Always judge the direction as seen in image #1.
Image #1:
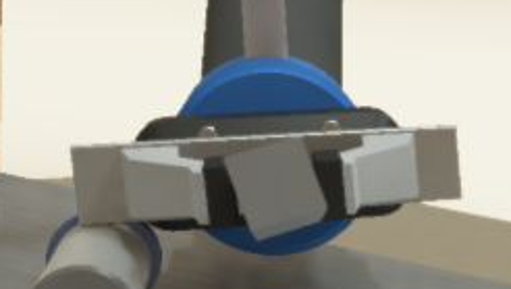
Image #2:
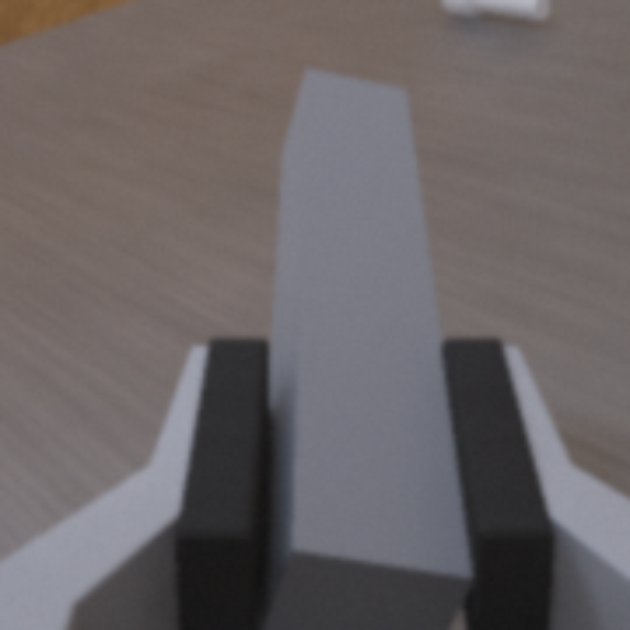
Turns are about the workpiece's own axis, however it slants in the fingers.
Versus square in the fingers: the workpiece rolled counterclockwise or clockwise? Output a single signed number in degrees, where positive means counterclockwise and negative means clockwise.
+14

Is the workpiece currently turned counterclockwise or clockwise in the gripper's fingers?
counterclockwise

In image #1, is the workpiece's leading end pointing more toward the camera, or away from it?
toward
